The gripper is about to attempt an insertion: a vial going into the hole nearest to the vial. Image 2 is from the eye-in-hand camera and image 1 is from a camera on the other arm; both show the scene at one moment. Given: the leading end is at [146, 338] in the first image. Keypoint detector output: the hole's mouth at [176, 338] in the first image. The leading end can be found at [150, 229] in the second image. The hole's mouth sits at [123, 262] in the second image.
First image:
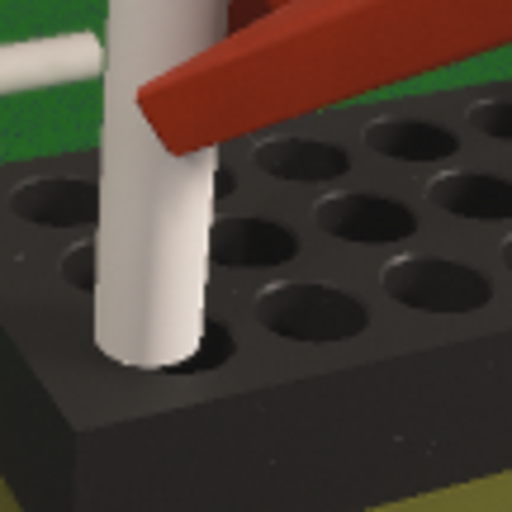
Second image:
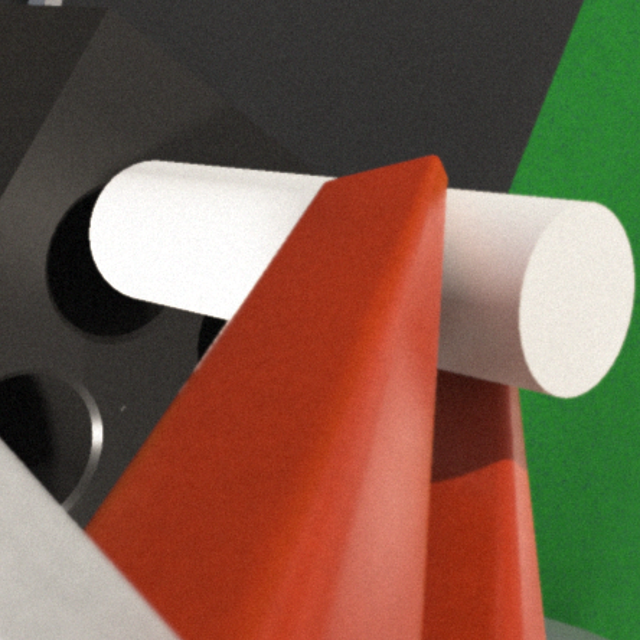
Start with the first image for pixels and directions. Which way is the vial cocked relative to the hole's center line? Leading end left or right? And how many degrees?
left, 1.0°
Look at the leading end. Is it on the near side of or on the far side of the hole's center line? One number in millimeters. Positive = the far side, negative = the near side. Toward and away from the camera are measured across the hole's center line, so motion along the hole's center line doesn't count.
-1.5
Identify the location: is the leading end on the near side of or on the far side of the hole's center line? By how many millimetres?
near side, 1.5 mm
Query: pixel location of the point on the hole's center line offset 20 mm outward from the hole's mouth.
[182, 230]
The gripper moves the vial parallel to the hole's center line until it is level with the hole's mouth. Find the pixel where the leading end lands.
[146, 342]
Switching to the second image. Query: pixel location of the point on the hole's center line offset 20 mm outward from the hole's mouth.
[233, 289]
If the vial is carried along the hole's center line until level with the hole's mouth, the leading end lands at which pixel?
[147, 228]
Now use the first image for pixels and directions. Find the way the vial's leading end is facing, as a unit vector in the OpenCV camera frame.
[-0.08, 0.83, 0.55]
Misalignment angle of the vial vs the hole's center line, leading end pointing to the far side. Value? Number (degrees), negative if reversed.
3.7
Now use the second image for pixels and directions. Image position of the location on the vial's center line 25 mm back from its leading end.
[283, 251]
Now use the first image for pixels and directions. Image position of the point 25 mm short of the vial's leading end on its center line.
[155, 207]
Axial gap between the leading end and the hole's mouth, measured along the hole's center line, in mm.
0.7 mm
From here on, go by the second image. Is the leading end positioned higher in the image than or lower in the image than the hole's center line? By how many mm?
higher, 4.6 mm
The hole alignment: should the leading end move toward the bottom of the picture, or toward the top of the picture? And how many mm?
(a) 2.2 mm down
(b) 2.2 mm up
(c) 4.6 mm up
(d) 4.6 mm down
d
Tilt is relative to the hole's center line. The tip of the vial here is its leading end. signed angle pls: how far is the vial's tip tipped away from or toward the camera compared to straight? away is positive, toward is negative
+3.5°
